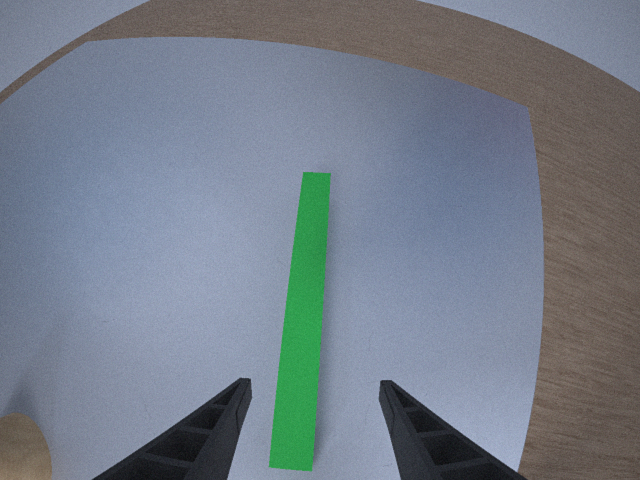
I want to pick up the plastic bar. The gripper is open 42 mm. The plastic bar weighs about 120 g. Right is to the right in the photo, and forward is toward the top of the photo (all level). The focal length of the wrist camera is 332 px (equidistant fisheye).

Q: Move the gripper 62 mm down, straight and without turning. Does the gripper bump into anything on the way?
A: No

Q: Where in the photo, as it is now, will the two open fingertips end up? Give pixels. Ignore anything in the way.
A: (273, 408) and (357, 409)

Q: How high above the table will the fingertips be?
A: 45 mm
